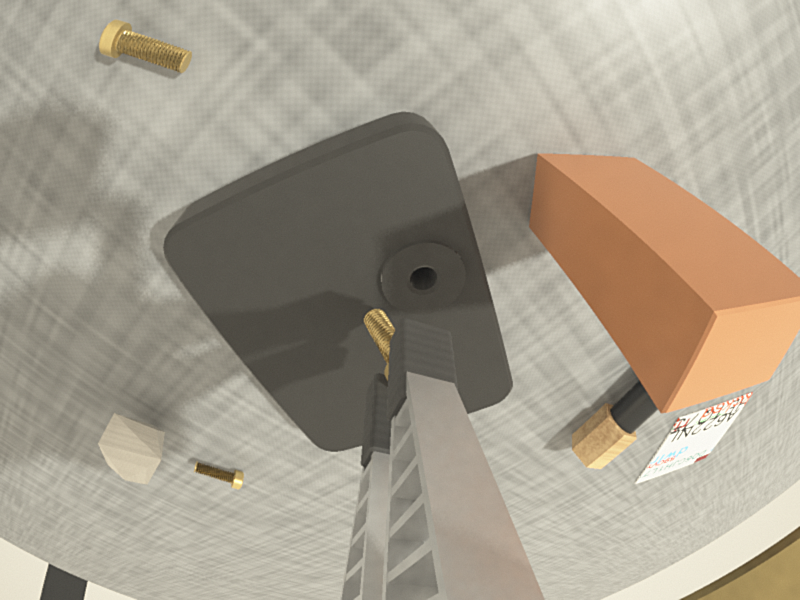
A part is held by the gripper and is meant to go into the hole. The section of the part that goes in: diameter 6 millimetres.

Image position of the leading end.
[374, 317]

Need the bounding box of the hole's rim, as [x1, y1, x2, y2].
[410, 268, 437, 292]

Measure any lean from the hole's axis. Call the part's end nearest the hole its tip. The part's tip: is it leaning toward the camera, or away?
toward

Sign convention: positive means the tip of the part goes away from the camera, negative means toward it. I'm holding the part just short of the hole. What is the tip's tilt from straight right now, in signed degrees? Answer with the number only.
-4

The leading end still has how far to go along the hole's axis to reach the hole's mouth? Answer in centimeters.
0.2 cm

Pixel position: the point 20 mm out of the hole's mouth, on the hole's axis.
[438, 330]

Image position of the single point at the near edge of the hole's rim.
[422, 269]

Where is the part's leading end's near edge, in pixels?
[372, 309]

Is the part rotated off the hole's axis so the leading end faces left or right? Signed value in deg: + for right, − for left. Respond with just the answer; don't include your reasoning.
-16

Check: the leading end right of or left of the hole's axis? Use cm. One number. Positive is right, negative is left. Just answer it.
-1.4

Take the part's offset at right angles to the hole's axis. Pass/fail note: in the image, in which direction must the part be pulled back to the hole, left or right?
Right

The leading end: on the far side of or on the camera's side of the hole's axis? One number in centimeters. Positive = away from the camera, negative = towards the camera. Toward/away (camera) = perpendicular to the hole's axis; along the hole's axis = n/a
0.7

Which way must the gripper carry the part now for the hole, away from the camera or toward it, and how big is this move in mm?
Toward the camera, 7 mm.

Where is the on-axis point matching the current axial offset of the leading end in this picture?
[425, 285]

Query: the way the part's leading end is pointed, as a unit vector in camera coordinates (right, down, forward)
[-0.39, -0.56, 0.73]

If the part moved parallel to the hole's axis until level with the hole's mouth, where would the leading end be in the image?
[373, 312]
